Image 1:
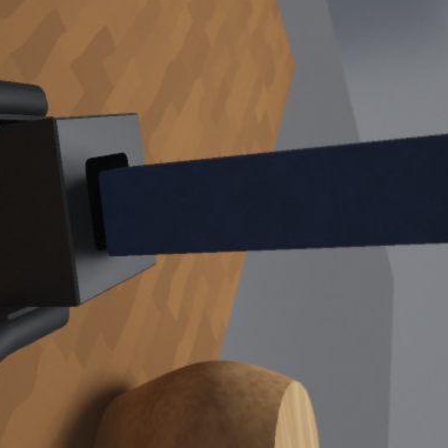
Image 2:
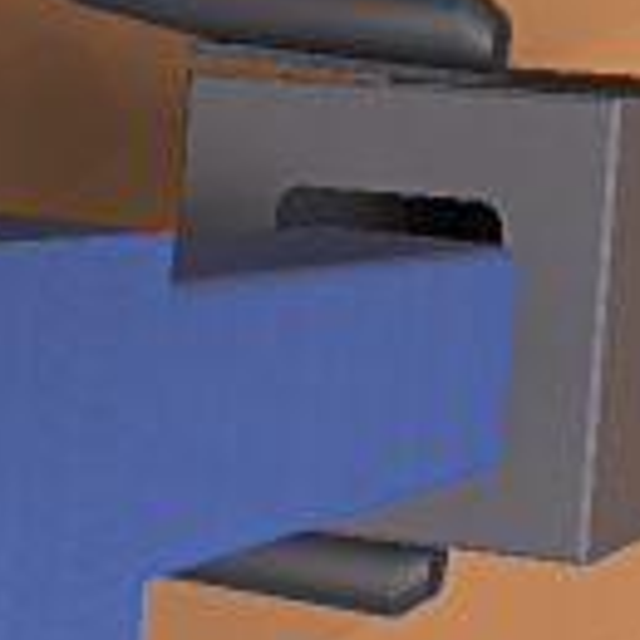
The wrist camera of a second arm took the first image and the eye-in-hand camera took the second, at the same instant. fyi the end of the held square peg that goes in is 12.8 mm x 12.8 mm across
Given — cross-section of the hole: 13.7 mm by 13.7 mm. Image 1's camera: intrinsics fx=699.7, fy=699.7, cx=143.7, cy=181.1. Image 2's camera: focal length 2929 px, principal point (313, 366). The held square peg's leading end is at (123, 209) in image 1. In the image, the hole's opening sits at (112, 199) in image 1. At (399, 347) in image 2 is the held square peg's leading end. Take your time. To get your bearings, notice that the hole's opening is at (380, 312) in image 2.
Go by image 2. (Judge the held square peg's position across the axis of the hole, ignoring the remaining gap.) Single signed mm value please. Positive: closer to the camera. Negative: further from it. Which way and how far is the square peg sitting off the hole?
1.1
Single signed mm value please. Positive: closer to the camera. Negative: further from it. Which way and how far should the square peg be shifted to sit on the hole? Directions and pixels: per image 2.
-1.1
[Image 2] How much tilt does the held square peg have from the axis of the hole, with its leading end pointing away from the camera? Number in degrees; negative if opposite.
0
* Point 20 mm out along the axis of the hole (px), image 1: (237, 189)
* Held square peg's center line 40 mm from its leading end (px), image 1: (395, 189)
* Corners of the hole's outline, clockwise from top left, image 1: (83, 159), (126, 151), (137, 235), (96, 253)
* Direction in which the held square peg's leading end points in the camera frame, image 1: [-0.89, 0.08, 0.44]
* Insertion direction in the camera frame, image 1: [-0.89, 0.08, 0.44]
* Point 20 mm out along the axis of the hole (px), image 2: (243, 333)
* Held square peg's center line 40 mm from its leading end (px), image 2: (87, 405)
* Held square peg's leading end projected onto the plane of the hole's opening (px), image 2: (404, 346)
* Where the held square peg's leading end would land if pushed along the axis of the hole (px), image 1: (118, 209)
